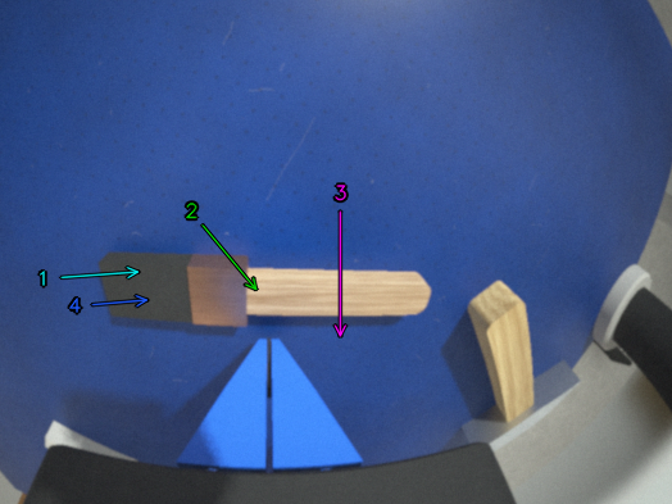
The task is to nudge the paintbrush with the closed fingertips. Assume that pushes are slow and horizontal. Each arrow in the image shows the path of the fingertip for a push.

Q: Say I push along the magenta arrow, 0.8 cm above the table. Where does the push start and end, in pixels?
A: From (340, 211) to (340, 335)

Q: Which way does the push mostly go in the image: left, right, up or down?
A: down

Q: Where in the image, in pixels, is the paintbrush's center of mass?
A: (249, 291)

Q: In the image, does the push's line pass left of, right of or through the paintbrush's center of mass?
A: Right of it

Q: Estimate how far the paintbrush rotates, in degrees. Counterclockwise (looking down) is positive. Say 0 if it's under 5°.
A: -25
